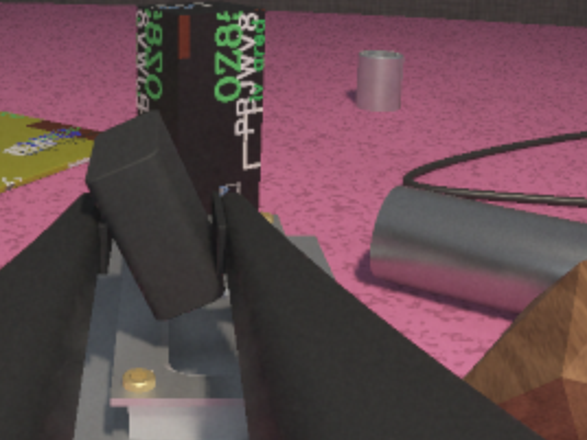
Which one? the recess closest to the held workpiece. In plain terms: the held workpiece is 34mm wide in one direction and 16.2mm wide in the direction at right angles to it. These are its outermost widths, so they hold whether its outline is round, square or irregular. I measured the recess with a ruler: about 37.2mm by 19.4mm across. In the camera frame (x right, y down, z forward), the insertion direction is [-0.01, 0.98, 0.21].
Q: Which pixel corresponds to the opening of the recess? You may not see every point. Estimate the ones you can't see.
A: (211, 328)

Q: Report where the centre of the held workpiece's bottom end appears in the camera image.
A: (188, 275)

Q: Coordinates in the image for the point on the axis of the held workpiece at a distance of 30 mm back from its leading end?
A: (132, 160)

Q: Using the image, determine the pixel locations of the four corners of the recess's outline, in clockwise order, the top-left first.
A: (168, 292), (245, 292), (262, 369), (169, 370)

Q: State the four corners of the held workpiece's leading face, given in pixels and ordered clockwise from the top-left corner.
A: (157, 256), (215, 233), (225, 297), (157, 324)

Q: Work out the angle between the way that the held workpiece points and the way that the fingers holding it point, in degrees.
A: 88°

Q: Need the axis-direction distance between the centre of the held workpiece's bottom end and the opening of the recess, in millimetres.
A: 12.2 mm

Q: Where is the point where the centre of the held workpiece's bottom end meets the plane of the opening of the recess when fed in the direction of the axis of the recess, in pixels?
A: (187, 322)

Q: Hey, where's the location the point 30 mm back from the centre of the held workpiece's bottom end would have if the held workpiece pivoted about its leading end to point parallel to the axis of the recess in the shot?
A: (190, 147)

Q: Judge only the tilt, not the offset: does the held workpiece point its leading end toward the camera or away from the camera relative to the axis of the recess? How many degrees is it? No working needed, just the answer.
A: Away, 3°

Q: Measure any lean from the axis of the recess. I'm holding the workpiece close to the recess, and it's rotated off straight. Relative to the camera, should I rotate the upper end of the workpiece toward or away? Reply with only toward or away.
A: away

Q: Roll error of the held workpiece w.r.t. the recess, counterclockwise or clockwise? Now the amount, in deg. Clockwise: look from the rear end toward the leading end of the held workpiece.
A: 0°

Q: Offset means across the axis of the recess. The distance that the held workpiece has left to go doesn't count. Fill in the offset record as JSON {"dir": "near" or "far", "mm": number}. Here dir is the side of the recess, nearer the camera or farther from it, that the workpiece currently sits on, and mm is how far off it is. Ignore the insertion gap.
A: {"dir": "far", "mm": 2.5}

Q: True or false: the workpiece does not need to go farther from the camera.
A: True

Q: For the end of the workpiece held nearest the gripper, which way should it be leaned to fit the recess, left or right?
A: right

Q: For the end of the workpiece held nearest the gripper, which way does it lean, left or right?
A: left

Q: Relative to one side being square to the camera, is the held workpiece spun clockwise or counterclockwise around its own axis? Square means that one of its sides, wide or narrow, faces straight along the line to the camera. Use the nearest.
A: Clockwise

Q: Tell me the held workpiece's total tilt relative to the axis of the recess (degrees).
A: 25°
